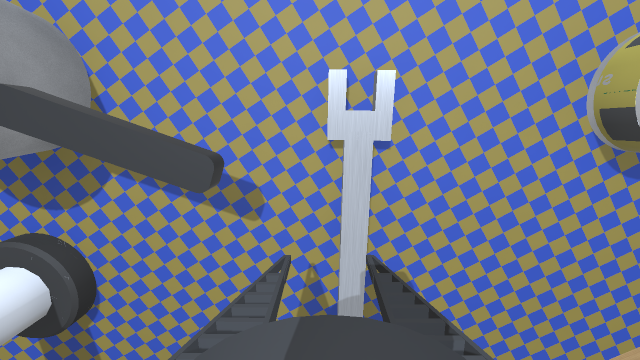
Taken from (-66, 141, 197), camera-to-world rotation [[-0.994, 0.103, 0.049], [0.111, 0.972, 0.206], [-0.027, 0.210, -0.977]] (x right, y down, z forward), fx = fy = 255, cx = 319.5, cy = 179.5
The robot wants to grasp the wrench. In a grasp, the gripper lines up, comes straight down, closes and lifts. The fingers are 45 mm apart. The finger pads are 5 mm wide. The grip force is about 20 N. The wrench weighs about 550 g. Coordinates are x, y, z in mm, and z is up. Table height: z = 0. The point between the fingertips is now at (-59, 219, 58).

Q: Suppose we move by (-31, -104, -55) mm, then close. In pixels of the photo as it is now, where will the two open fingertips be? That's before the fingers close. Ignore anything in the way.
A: (324, 84) and (386, 83)

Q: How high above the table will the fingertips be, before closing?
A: 2 mm

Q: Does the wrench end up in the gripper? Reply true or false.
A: false

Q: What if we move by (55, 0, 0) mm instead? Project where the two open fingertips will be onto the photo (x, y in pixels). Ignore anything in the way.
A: (202, 266) and (275, 265)

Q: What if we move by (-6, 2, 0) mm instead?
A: (301, 261) and (376, 260)

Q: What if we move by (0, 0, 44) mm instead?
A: (277, 309) and (381, 310)

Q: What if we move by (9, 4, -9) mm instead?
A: (279, 257) and (349, 257)

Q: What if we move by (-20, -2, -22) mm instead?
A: (324, 236) and (391, 236)

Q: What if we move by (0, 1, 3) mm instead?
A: (290, 261) and (366, 261)

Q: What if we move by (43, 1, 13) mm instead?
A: (212, 278) and (292, 278)

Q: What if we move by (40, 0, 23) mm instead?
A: (209, 287) and (295, 287)
